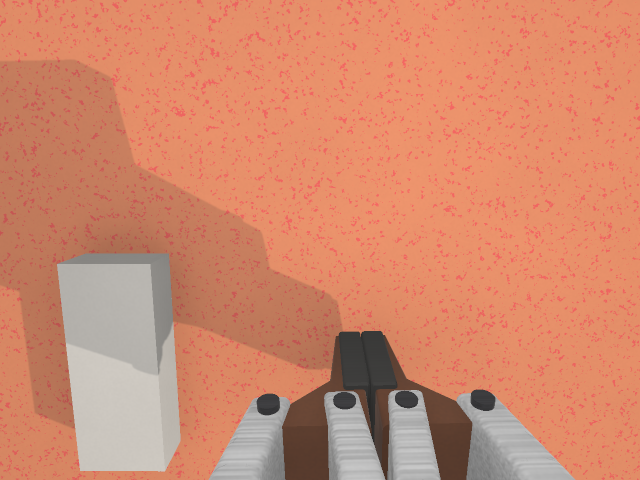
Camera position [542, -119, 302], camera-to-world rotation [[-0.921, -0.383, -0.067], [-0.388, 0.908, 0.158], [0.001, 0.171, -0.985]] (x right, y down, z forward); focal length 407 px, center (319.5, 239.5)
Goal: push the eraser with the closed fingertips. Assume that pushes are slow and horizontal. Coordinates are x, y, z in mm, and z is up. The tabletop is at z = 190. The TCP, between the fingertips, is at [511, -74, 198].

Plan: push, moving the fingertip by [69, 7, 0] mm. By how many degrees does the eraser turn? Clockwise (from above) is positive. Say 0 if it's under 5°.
-35
